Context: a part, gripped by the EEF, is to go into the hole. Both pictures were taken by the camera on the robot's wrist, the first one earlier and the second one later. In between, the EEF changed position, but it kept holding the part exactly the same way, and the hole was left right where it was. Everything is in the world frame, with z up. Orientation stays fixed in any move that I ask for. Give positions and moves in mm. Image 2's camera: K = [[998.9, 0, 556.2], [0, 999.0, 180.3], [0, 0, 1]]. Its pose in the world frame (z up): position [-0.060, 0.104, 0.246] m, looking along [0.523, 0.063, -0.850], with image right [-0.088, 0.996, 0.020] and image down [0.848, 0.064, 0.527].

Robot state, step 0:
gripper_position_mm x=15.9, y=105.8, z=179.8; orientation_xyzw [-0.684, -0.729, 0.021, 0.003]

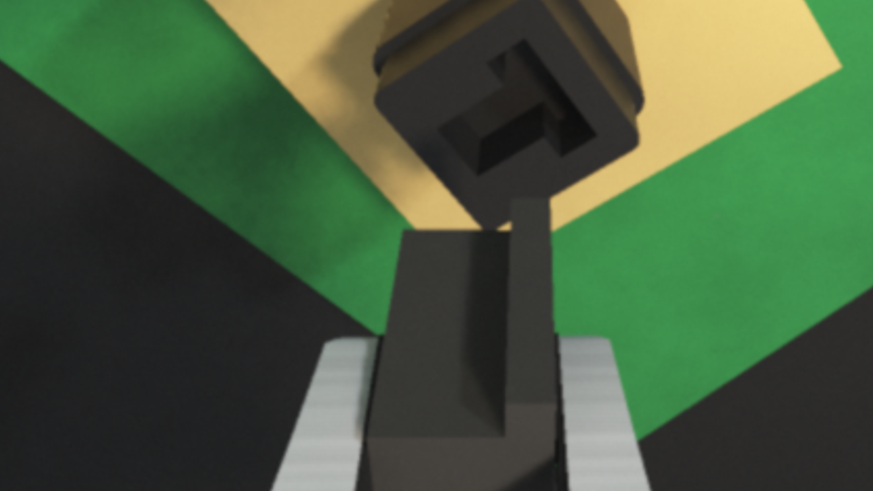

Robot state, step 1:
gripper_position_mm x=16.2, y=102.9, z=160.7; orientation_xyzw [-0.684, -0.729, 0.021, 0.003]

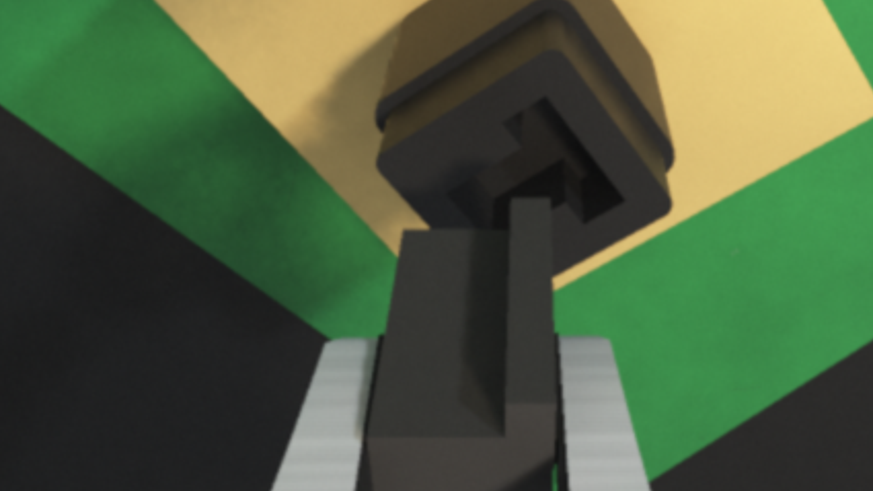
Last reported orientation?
[-0.684, -0.729, 0.021, 0.003]
